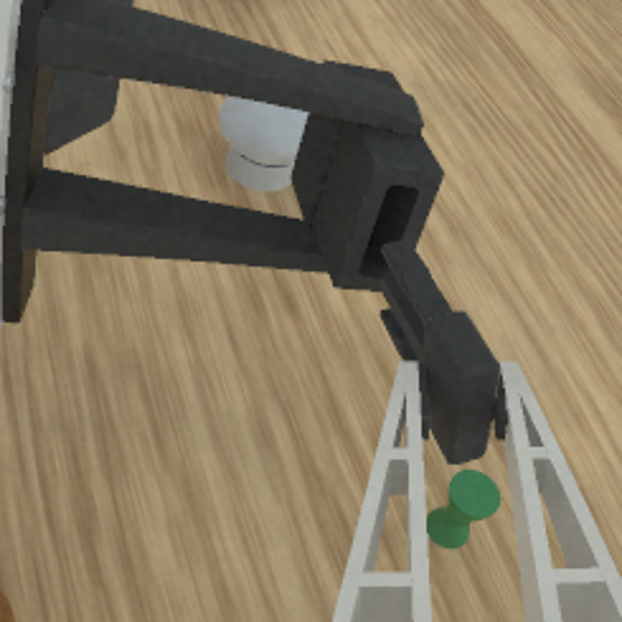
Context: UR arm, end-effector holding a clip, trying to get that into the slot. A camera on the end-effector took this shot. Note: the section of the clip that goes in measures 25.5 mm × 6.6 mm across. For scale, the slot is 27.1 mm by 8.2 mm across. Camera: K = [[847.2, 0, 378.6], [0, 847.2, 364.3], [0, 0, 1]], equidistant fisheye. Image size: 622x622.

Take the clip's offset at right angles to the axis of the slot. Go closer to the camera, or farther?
Closer.
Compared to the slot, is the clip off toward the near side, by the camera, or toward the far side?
Toward the far side, 5.9 mm.
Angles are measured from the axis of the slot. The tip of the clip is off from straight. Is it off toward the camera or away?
toward
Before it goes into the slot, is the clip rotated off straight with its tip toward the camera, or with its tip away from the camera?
It's rotated with its tip toward the camera.
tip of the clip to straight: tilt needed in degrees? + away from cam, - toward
+4°
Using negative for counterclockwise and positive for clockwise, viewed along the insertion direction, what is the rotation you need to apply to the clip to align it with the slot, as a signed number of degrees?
+17°
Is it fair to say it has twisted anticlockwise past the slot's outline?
Yes
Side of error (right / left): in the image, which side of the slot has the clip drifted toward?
Left
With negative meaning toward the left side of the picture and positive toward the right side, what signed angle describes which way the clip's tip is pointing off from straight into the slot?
-5°
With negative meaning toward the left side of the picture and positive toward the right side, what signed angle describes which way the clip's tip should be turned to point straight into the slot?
+5°
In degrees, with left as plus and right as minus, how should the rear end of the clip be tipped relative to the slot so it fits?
+5°
